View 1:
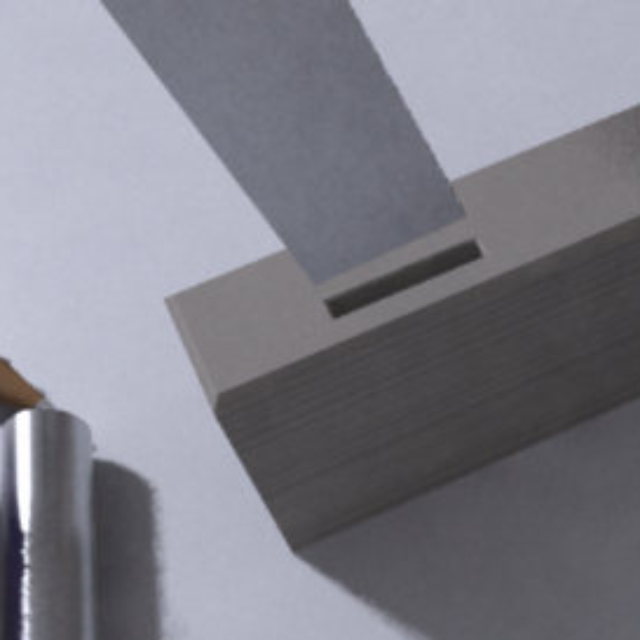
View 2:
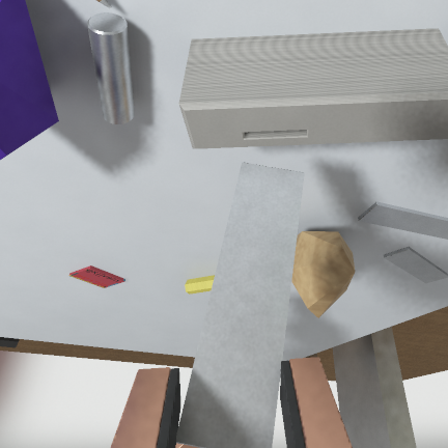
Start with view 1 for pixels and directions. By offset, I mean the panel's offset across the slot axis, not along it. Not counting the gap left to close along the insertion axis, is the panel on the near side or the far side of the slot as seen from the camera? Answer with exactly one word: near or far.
near
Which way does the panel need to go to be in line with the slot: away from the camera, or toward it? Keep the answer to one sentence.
It needs to go away from the camera.
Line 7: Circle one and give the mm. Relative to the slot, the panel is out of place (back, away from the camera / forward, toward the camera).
Forward, toward the camera, 4.2 mm
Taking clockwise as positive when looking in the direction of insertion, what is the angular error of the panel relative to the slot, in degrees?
7°
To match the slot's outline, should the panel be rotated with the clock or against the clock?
against
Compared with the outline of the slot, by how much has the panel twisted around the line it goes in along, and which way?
Clockwise, 7°.
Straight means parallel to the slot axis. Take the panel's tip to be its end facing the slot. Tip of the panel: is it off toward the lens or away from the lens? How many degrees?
Away from the lens, 4°
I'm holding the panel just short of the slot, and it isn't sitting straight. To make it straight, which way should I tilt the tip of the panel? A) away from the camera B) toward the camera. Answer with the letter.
B
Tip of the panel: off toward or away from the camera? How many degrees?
Away, 4°
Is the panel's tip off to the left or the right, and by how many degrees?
The right, 9°
